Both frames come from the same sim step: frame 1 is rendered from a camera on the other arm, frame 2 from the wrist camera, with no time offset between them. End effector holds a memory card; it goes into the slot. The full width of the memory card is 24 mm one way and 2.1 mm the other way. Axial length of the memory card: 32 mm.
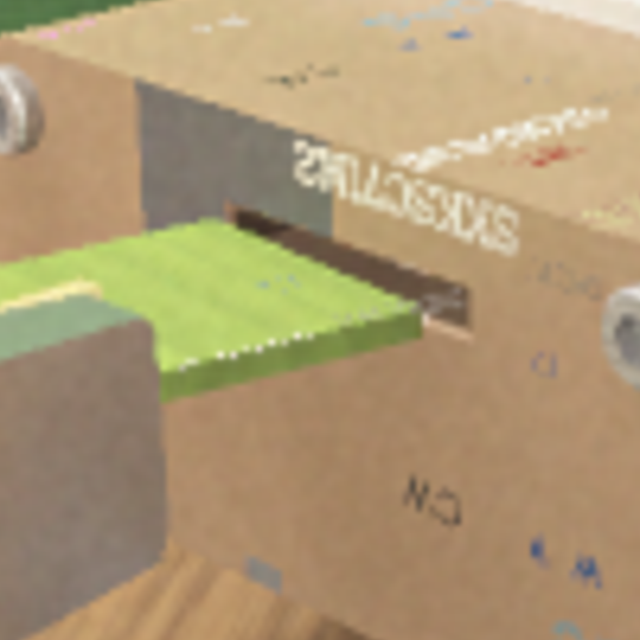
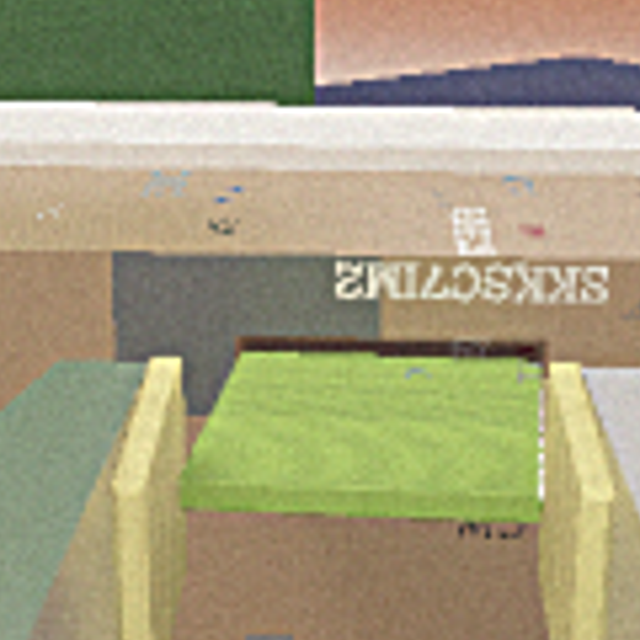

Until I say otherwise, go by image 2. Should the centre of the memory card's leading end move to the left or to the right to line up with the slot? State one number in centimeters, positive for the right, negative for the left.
0.01

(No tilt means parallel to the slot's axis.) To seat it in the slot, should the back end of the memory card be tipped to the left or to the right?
right

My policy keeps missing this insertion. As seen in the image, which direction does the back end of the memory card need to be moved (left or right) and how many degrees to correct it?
Right, 4.2 degrees

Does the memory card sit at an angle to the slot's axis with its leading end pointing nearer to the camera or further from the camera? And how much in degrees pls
1.7° further
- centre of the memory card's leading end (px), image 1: (315, 276)
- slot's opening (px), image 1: (343, 268)
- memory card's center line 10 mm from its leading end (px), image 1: (191, 305)
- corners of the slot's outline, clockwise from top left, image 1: (229, 207), (466, 292), (466, 334), (230, 246)
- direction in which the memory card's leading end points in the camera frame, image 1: [0.82, -0.23, 0.53]
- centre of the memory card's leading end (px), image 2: (391, 368)
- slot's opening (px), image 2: (392, 360)
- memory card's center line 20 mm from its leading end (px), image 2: (372, 445)
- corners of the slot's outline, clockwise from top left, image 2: (240, 340), (544, 345), (542, 379), (241, 374)
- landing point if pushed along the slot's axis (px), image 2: (391, 359)
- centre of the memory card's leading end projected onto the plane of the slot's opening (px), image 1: (343, 268)
